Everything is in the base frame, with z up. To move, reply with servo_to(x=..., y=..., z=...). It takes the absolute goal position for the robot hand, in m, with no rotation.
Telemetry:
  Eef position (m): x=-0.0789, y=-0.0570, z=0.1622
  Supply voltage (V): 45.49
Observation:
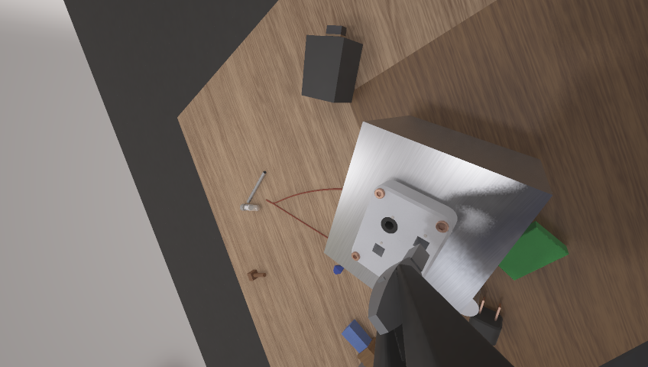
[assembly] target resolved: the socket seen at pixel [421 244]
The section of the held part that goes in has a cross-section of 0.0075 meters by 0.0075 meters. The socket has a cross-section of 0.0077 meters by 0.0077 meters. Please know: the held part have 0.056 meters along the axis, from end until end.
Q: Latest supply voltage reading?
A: 45.49 V
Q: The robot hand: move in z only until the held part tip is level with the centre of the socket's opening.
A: servo_to(x=-0.0789, y=-0.0570, z=0.1426)
